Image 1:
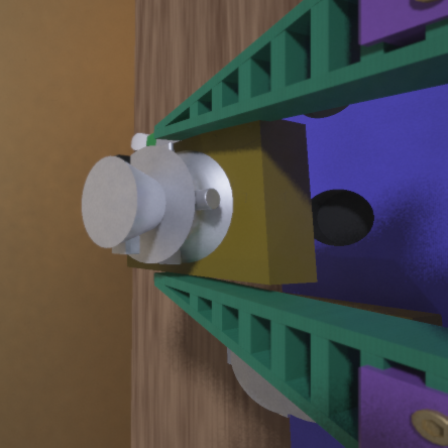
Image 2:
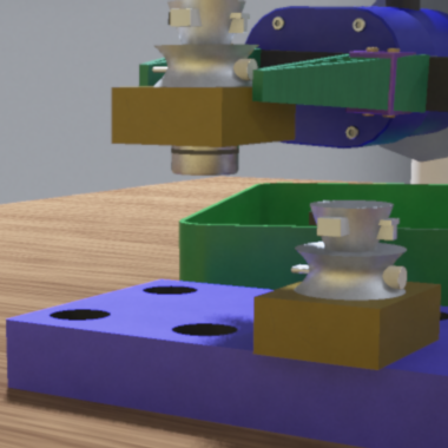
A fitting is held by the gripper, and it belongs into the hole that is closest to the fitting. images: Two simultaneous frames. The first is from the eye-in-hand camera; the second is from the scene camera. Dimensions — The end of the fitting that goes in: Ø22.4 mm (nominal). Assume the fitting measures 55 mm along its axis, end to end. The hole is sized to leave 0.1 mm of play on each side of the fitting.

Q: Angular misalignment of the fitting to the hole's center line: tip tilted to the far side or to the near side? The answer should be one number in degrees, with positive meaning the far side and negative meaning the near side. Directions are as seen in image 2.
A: 0
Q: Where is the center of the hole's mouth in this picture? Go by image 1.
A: [335, 217]
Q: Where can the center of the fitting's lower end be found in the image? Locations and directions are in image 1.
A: [243, 210]
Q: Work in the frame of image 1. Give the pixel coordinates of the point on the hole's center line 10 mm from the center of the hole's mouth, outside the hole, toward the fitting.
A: [320, 216]
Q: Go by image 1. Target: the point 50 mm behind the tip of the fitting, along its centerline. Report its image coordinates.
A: [121, 202]
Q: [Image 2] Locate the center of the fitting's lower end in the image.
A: [204, 173]
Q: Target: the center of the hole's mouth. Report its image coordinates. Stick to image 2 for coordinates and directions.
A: [204, 329]
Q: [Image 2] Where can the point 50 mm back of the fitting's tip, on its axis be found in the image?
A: [206, 18]
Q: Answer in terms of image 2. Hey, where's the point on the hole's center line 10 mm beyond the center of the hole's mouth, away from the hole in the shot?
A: [204, 300]
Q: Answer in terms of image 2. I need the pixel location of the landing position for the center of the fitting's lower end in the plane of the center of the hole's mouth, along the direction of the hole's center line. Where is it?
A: [204, 329]
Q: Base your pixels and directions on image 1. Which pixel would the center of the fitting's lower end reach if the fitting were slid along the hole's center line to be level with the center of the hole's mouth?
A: [335, 217]
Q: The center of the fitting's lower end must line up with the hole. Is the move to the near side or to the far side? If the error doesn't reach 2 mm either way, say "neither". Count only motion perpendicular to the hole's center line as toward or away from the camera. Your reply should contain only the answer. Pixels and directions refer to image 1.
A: neither
